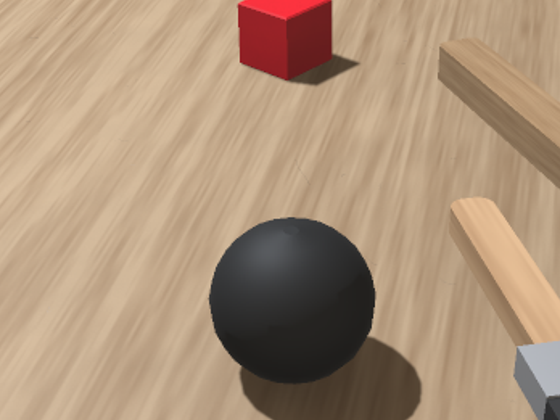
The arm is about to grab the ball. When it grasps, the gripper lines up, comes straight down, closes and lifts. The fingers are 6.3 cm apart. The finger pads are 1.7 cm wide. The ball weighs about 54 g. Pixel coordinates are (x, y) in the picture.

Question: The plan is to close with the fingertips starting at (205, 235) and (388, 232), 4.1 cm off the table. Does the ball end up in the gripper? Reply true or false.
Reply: false
